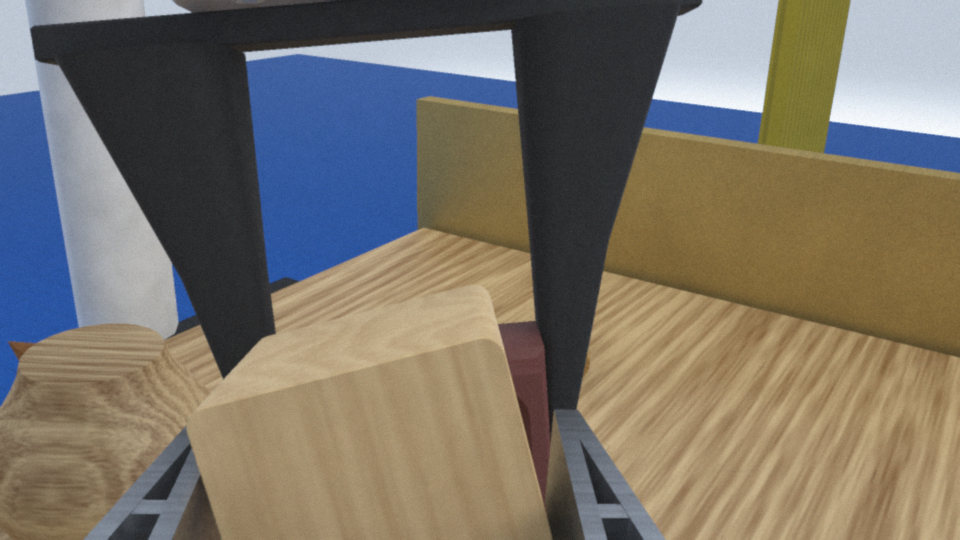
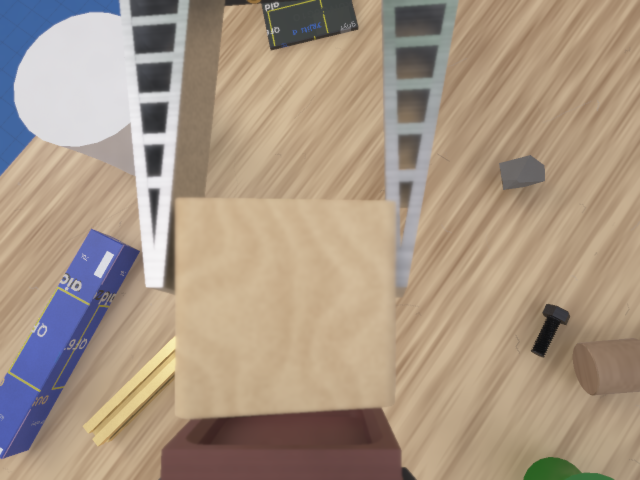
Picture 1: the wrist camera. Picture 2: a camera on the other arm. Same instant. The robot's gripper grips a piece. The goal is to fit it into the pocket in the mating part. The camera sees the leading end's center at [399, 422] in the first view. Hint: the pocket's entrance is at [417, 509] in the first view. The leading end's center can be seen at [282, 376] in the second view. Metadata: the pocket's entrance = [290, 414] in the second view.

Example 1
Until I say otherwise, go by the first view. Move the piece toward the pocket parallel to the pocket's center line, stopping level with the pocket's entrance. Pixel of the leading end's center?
[403, 387]
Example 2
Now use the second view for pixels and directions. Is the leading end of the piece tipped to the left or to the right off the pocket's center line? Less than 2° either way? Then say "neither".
neither
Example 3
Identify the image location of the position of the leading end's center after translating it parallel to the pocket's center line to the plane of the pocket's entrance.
[281, 449]
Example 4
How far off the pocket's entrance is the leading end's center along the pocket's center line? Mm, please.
13.6 mm
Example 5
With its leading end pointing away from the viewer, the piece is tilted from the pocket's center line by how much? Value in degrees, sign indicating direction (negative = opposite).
6.5
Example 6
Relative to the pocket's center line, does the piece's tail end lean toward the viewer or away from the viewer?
Toward
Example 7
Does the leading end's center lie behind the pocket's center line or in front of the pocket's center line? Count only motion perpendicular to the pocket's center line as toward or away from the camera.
In front
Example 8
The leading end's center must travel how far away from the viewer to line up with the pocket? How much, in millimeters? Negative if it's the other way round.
22.9
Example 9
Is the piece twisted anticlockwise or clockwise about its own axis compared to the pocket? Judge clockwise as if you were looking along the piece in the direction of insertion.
Anticlockwise
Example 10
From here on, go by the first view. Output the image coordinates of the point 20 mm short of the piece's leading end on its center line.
[391, 474]
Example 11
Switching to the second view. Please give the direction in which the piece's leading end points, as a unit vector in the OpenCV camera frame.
[0.00, 1.00, 0.00]
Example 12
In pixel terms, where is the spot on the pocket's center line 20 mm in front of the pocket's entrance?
[290, 331]
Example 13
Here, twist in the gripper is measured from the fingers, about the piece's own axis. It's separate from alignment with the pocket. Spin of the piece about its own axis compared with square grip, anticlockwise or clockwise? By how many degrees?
16.1° anticlockwise
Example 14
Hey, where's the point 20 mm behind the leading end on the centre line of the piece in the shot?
[282, 275]
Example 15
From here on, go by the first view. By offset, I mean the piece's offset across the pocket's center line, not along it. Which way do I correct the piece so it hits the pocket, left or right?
right
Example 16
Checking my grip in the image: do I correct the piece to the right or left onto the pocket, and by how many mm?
Right, 3.7 mm
